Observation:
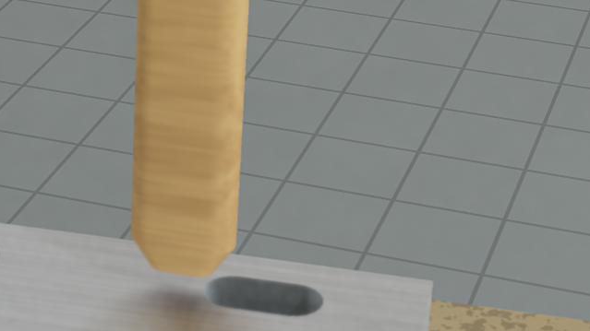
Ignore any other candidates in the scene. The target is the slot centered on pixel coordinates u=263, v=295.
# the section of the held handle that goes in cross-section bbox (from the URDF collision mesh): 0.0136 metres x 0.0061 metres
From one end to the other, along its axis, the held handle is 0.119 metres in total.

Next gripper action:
Swing the held handle's rear end 6° toward the viewer, pivoting on its leading end. Twist it 4° anticlockwise, as seen from its rear end. Move the held handle 10 mm to the right and 2 mm toward the viewer. Then slide it straight in.
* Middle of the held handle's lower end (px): (182, 268)
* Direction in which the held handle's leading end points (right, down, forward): [-0.04, 0.91, 0.41]
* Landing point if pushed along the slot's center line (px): (181, 285)
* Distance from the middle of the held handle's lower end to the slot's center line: 11 mm
